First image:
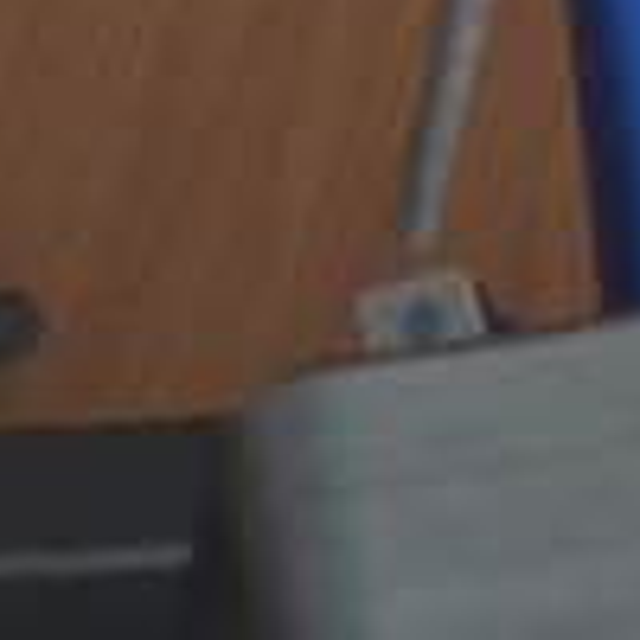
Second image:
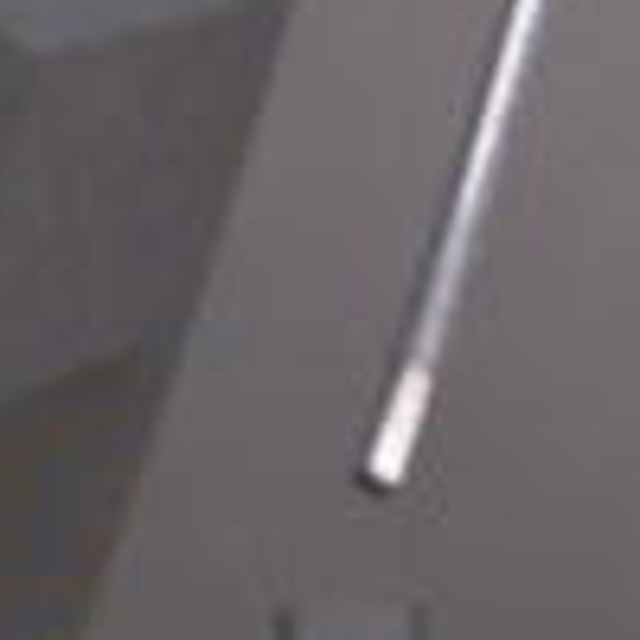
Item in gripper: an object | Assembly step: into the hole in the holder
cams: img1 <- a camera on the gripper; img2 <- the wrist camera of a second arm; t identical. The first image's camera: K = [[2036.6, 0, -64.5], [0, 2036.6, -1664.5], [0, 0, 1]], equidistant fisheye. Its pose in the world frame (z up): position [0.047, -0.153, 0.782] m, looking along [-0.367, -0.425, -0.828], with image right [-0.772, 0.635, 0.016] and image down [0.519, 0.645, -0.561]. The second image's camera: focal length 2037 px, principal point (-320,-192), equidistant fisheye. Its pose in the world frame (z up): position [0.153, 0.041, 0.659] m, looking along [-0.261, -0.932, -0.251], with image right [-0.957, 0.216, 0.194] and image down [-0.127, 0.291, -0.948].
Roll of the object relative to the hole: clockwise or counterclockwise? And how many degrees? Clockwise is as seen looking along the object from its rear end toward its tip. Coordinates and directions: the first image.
Unclear from this view: somewhere between 7° clockwise and 33° counterclockwise. I'd look again from closer, or from another side.

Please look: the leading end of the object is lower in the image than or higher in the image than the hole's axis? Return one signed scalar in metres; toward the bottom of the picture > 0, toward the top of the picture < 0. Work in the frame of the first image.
-0.0078

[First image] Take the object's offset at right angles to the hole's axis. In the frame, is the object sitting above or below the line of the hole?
Above
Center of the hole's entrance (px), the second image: (352,605)

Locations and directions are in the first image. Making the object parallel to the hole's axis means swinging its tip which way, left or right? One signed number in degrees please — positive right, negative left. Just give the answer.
+18

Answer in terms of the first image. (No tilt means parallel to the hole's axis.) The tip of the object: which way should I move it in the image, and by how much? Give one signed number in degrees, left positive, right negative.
-18°
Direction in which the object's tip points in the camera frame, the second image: [-0.47, 0.66, -0.58]
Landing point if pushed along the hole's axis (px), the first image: (426,249)

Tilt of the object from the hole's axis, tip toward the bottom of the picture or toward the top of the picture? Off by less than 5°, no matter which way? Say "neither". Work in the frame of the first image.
Down

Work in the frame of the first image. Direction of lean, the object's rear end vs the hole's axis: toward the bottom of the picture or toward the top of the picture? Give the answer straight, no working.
Up
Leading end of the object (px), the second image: (371,484)
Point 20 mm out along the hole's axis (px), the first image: (382,296)
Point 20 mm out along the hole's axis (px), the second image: (355,338)
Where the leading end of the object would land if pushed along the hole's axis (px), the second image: (369,605)
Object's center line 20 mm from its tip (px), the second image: (442,279)
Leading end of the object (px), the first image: (410,234)
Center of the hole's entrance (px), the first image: (418,321)
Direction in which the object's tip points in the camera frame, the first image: [-0.01, 1.00, 0.01]

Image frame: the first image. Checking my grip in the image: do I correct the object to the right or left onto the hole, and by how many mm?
Left, 1.6 mm

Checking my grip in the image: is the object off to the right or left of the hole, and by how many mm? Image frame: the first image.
Right, 1.6 mm
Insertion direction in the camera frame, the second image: [-0.07, 0.93, -0.37]
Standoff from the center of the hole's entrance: 0.0095 m

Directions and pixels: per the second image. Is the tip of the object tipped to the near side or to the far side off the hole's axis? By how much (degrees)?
25° to the near side

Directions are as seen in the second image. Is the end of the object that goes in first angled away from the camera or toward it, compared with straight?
toward
